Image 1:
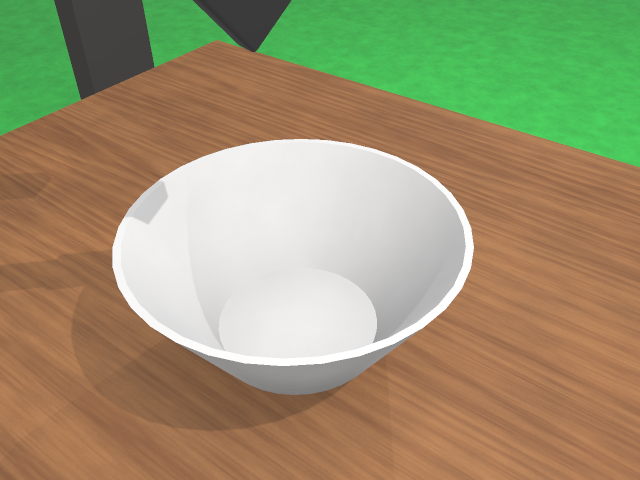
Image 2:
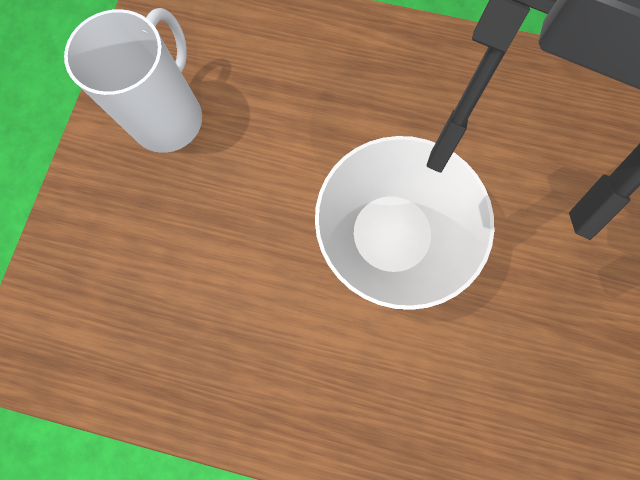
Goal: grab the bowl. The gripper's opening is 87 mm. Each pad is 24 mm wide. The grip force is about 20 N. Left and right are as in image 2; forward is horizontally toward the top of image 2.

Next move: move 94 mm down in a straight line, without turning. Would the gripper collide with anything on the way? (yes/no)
no
